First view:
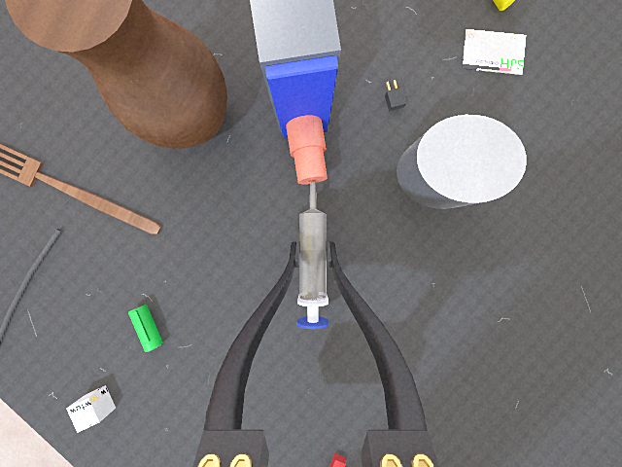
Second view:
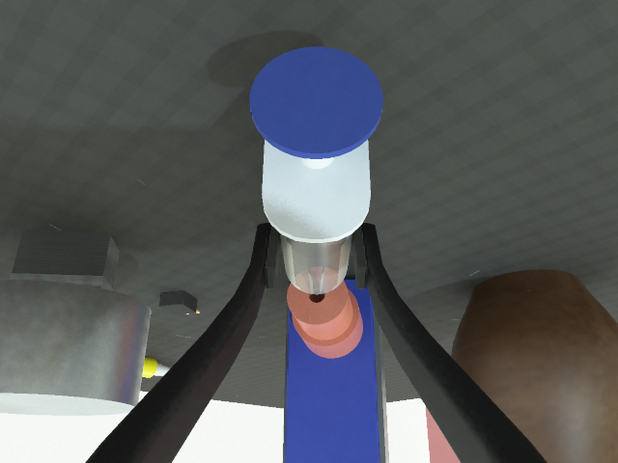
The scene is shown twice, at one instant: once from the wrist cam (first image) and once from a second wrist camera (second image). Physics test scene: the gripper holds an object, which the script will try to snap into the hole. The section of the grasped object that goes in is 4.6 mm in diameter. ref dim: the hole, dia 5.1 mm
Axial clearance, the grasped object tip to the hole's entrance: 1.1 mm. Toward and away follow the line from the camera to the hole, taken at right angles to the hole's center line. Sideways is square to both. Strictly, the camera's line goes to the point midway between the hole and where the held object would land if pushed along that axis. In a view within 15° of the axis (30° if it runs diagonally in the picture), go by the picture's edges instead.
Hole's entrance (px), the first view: [312, 180]
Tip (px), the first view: [312, 182]
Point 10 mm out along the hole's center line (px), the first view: [315, 196]
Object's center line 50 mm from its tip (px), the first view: [312, 260]
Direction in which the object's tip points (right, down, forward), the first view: [0.00, -1.00, 0.02]
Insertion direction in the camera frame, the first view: [-0.15, -0.99, 0.01]
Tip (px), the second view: [316, 289]
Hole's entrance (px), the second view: [316, 294]
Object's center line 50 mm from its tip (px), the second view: [316, 214]
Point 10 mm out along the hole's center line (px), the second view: [311, 283]
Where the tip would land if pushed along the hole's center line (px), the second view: [316, 290]
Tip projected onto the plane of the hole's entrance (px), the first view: [312, 181]
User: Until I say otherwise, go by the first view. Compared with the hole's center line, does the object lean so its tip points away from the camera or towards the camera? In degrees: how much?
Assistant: Away, 1°
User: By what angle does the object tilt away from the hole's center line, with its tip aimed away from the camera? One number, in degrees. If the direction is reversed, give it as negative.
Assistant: +1
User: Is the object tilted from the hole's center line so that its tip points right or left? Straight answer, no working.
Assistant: Right
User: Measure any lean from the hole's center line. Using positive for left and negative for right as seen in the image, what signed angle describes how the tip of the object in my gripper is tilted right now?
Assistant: -9°
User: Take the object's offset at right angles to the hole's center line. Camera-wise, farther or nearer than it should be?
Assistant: Farther
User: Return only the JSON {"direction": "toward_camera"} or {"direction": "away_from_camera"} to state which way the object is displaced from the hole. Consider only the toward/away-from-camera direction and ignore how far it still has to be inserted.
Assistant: {"direction": "away_from_camera"}
